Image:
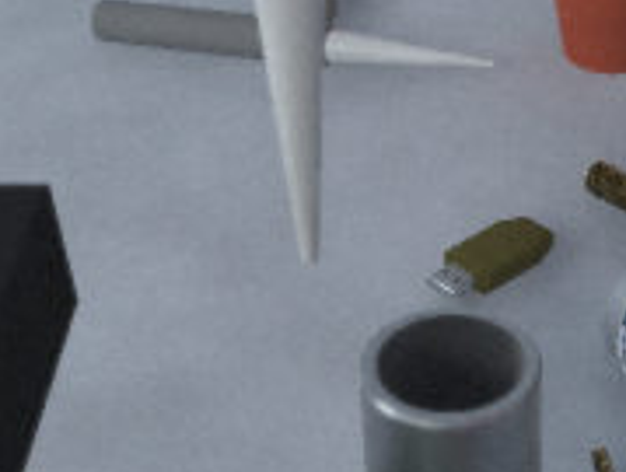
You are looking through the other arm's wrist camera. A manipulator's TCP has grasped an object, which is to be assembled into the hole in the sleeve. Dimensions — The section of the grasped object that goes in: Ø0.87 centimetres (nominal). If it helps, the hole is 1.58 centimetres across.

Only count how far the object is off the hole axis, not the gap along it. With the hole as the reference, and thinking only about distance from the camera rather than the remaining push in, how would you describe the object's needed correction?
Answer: Closer to the camera
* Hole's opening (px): (450, 361)
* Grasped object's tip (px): (310, 257)
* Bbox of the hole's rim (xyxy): [375, 315, 525, 412]
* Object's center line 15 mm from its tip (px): (300, 131)
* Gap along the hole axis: 12 mm
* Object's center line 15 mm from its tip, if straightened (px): (300, 131)
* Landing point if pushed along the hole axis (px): (318, 352)
